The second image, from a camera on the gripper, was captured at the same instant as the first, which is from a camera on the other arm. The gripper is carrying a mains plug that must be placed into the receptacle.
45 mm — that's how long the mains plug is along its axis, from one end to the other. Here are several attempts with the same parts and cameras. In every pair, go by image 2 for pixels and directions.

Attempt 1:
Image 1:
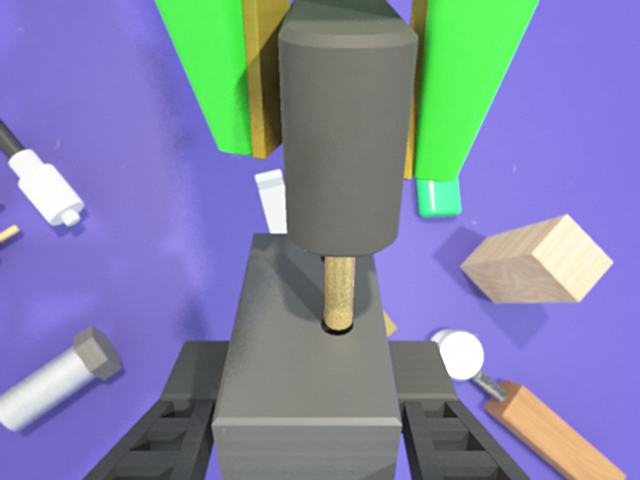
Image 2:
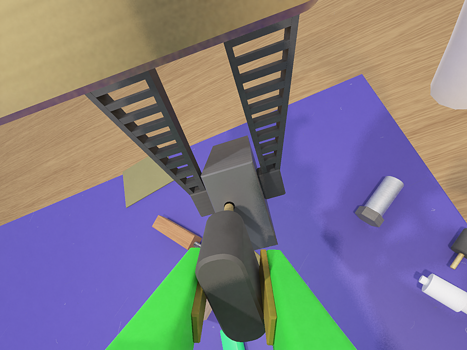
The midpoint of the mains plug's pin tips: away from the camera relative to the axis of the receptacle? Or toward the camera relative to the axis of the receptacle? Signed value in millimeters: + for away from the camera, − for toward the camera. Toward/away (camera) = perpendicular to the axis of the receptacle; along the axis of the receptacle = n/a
0

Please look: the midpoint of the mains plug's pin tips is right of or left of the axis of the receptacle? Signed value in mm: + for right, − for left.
0

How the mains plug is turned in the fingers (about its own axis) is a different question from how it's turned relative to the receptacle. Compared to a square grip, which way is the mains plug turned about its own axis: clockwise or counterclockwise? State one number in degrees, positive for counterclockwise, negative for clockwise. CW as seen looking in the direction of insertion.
+19

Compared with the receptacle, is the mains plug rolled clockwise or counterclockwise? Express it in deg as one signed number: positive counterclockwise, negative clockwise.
0

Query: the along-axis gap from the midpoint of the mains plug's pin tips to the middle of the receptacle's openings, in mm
0 mm

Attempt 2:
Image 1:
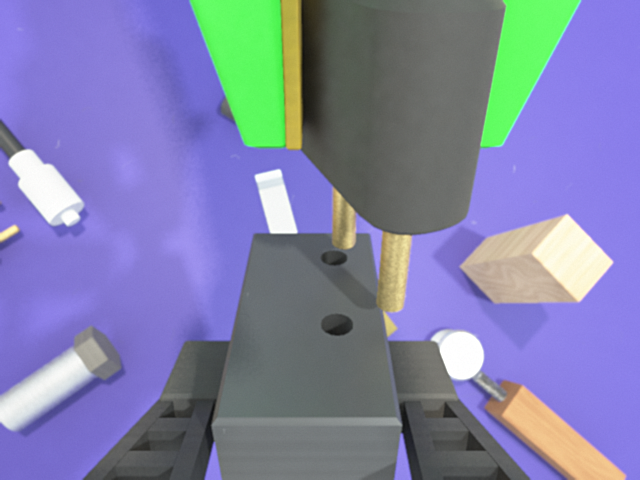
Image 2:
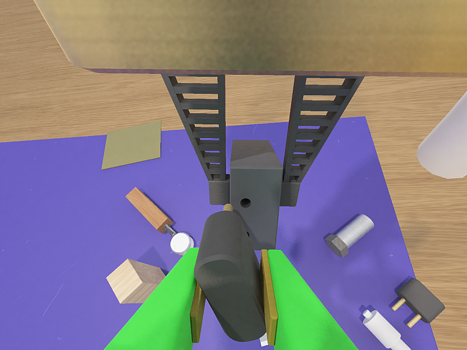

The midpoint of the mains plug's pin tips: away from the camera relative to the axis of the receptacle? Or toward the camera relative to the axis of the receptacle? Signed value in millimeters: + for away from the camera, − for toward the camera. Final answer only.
0

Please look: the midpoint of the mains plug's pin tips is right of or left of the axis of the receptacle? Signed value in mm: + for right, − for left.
-5

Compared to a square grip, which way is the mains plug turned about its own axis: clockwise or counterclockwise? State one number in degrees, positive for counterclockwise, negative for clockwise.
+21

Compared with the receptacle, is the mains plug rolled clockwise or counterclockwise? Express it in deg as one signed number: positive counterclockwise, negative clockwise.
+21

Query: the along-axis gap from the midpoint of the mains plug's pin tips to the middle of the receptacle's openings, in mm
4 mm

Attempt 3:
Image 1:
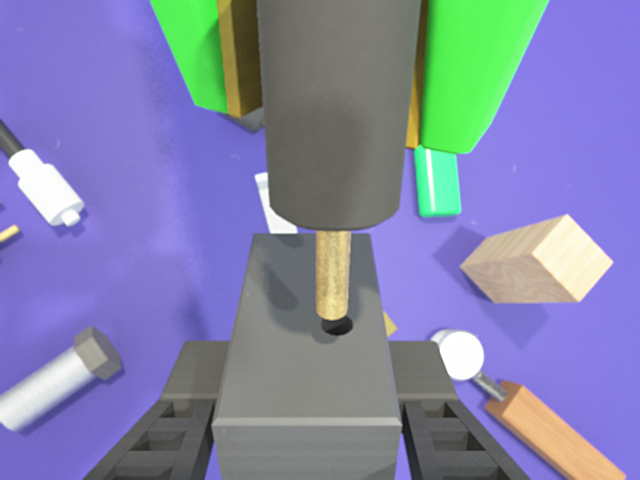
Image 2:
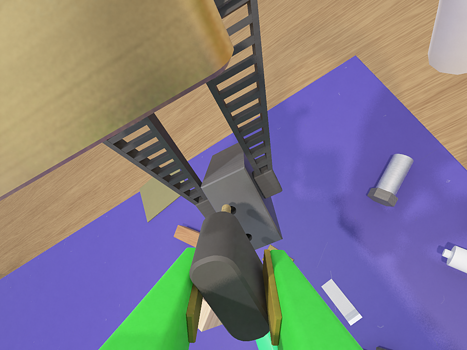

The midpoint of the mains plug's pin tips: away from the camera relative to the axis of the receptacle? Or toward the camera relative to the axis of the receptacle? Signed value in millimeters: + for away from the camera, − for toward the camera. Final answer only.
-6

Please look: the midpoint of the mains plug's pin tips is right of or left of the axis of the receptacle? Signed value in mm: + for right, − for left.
-2

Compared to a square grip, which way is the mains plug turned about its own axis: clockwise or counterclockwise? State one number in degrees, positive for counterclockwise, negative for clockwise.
+27

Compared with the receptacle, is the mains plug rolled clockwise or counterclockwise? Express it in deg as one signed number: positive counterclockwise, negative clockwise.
-1

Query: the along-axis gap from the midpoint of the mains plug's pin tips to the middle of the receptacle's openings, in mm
8 mm
